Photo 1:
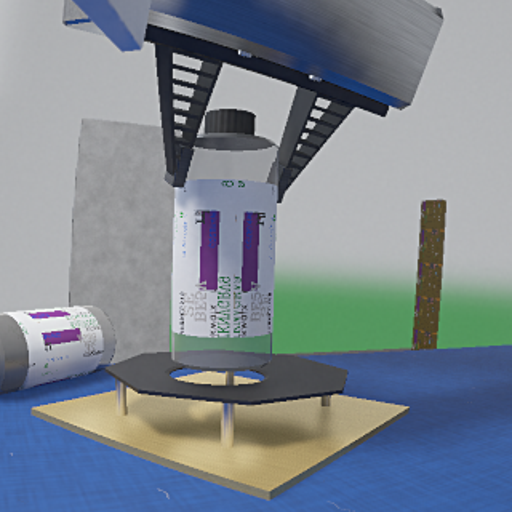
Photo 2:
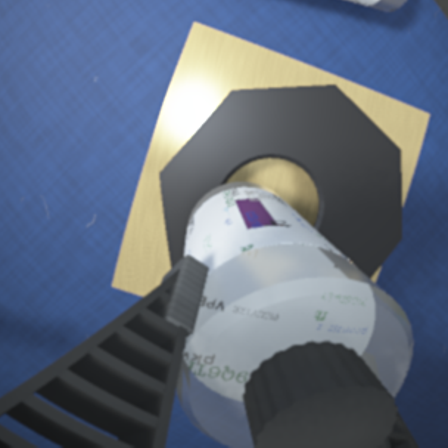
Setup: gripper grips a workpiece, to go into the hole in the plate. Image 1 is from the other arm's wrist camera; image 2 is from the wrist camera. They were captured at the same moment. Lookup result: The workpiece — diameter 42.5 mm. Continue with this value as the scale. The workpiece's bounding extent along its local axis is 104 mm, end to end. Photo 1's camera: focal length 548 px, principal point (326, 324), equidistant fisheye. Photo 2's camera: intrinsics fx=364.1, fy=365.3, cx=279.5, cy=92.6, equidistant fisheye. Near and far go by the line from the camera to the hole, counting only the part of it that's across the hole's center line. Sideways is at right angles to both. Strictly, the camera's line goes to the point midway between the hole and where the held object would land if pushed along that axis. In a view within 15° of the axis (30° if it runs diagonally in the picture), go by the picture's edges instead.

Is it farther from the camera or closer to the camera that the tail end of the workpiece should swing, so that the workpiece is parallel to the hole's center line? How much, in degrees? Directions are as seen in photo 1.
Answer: 1° farther
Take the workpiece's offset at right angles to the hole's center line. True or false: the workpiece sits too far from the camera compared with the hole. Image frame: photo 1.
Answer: False
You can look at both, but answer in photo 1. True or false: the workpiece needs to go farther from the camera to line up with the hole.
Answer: True
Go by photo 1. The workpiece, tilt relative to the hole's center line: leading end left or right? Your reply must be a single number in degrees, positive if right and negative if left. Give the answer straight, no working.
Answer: 1
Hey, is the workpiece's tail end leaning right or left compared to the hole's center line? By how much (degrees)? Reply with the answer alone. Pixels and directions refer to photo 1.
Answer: 1° left
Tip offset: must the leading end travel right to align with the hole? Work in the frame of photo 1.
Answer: no
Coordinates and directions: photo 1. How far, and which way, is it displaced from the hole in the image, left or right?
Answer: 1.9 mm right
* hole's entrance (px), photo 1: (217, 372)
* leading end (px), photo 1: (222, 362)
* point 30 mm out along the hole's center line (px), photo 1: (219, 306)
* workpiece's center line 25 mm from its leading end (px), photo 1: (222, 303)
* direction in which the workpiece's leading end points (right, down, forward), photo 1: [-0.04, 0.99, 0.13]
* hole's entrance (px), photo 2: (270, 209)
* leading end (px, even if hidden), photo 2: (241, 232)
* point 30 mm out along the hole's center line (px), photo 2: (289, 231)
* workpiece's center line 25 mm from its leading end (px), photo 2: (249, 255)
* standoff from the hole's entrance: 7.9 mm
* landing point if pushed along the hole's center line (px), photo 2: (238, 226)
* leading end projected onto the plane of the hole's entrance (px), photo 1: (221, 380)
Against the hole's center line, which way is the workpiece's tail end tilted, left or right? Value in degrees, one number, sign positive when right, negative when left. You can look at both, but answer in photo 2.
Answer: -1
